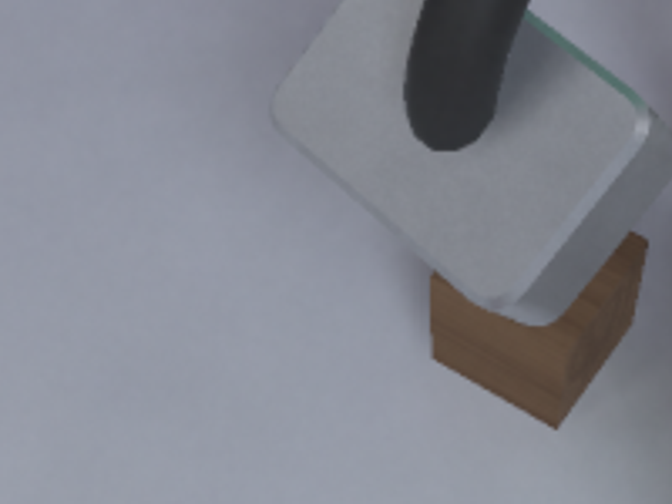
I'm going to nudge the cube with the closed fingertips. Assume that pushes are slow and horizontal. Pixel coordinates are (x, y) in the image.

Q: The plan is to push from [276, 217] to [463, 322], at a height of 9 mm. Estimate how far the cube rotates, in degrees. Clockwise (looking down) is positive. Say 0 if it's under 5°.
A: -17
